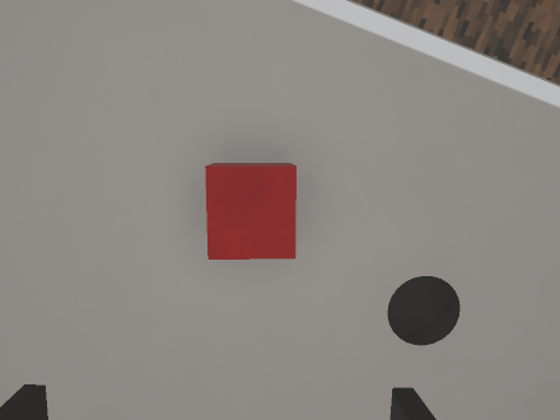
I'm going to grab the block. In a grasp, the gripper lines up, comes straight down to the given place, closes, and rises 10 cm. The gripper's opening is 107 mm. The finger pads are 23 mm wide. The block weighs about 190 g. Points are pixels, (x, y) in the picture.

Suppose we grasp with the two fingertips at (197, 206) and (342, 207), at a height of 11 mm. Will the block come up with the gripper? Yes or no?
Yes
